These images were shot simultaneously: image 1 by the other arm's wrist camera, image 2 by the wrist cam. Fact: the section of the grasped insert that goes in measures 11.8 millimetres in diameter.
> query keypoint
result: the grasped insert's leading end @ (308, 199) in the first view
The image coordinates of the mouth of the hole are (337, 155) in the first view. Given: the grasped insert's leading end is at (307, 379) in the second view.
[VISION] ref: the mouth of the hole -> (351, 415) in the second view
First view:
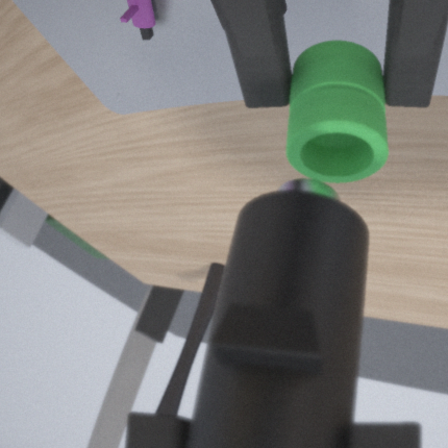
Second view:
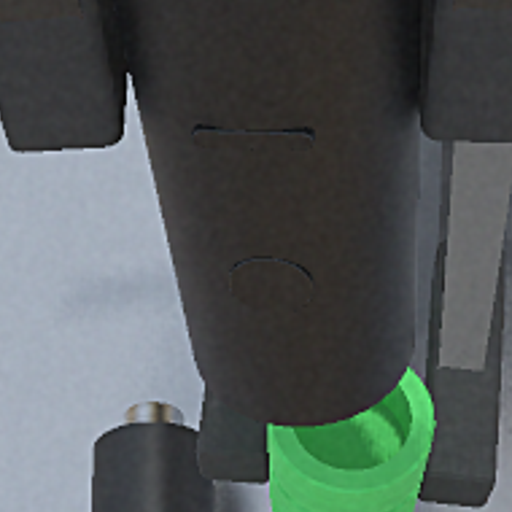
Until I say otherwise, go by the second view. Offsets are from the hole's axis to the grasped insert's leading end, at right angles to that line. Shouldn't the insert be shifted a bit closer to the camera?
No
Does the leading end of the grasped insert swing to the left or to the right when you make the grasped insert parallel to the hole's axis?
left
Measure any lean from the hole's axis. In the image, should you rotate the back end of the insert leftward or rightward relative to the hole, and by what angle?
Rightward, 5°
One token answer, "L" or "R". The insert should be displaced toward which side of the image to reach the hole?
R
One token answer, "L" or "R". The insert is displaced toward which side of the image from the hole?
L
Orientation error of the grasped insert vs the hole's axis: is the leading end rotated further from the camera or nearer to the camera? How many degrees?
8° nearer
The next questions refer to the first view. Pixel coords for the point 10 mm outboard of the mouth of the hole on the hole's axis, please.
(336, 202)
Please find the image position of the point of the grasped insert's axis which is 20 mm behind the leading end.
(291, 302)
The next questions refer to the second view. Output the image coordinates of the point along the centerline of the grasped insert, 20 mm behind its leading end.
(294, 249)
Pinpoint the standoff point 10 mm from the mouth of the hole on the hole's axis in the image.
(356, 372)
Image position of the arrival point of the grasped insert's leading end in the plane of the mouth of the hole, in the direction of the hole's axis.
(306, 417)
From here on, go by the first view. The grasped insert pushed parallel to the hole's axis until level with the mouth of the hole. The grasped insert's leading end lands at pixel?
(309, 158)
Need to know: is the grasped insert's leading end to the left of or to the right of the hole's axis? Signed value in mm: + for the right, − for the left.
-4.9
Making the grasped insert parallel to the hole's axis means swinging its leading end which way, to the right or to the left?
left
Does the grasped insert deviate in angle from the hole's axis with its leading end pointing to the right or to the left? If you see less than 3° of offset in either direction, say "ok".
right
